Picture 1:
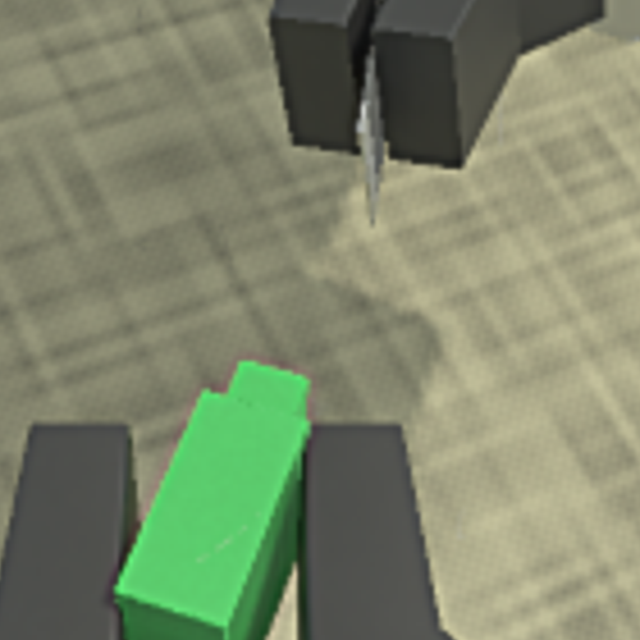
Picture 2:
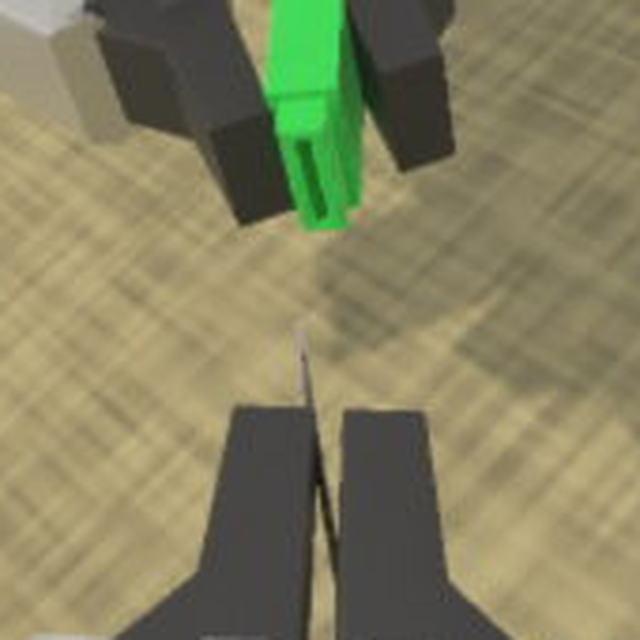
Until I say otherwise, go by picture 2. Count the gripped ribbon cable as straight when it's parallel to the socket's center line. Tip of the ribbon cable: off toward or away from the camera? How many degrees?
Away, 3°
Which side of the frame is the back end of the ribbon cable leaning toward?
Right
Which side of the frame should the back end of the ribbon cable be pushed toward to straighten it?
Left
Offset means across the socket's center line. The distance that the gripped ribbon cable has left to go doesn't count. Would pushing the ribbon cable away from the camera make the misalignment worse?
No
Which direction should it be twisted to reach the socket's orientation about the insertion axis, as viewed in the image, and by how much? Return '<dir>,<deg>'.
counterclockwise,8
